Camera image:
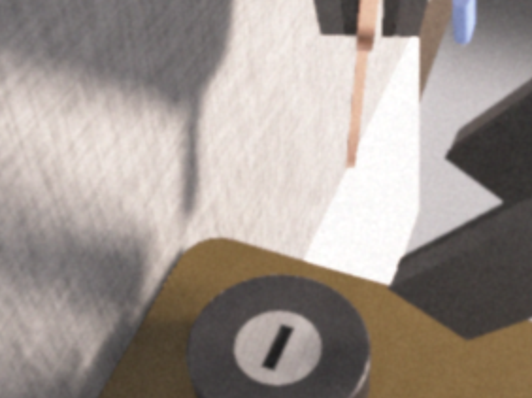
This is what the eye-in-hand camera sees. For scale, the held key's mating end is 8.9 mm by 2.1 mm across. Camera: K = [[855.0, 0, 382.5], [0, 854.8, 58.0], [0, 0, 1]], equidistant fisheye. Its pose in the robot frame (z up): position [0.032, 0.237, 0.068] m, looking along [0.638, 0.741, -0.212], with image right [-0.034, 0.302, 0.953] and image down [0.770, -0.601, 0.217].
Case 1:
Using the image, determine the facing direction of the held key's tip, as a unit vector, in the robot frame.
[0.94, -0.33, 0.03]
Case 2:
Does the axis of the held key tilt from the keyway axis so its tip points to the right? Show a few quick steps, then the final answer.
Tip at (350, 165)
30 mm back along its center line: (364, 26)
If it were straight, that would be at (351, 51)
The difference has a component of 16.1 px to the right
At about 5.4 px/mm, that's 16.1 / 5.4 = 3.0 mm
Its tail end leans asin(3.0 / 30) = 6° that way, so its tip points to the left
Answer: No
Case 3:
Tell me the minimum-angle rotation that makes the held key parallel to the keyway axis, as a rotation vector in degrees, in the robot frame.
[0, 2, 20]
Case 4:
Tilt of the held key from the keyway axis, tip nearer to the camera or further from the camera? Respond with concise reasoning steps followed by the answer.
Tip at (350, 165)
30 mm back along its center line: (364, 26)
If it were straight, that would be at (351, 51)
The difference has a component of 32.3 px further from the camera
At about 3.37 px/mm, that's 32.3 / 3.37 = 9.6 mm
Its tail end leans asin(9.6 / 30) = 19° that way, so its tip points nearer to the camera
Answer: Nearer
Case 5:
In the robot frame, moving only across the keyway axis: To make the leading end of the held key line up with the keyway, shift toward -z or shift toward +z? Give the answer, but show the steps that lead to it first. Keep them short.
Move to the right ≈ -14.8 mm, along [0.00, 0.38, 0.93]
Move further from the camera ≈ -41.9 mm, along [0.00, 0.93, -0.38]
z: -14.8 × 0.93 + -41.9 × -0.38 = 2.2 mm
Answer: +z
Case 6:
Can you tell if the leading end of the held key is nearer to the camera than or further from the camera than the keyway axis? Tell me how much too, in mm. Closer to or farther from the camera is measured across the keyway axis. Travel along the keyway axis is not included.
Further, 41.9 mm
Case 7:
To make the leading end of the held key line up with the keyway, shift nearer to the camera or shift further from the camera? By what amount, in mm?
Nearer, 41.9 mm
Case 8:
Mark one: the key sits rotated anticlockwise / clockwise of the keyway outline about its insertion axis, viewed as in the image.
anticlockwise
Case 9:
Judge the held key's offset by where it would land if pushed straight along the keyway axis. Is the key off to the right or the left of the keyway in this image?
The right
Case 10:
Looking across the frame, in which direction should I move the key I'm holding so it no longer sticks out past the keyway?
To the left.
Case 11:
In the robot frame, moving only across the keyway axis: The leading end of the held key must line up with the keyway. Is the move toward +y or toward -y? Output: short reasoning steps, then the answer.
Move to the right ≈ -14.8 mm, along [0.00, 0.38, 0.93]
Move further from the camera ≈ -41.9 mm, along [0.00, 0.93, -0.38]
y: -14.8 × 0.38 + -41.9 × 0.93 = -44.6 mm
Answer: -y
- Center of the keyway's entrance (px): (277, 347)
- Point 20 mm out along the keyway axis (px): (269, 280)
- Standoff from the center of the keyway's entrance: 0.7 mm
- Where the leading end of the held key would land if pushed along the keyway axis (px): (350, 167)
